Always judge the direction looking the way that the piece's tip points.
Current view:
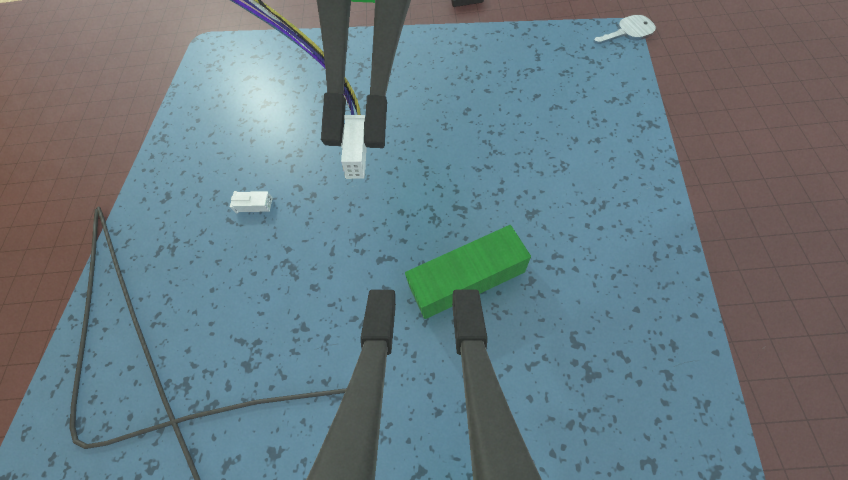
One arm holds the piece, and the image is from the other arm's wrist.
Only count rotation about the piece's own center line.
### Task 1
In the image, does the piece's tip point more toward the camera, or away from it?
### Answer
Toward
